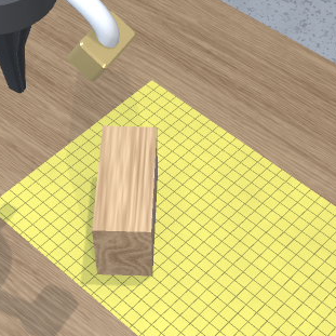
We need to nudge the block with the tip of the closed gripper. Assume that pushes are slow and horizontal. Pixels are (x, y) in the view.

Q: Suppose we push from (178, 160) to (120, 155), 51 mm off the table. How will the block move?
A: It slides, and turns counterclockwise by about 30° (seen from above).

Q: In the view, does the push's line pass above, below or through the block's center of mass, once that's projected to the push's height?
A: Above it

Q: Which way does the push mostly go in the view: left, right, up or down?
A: left
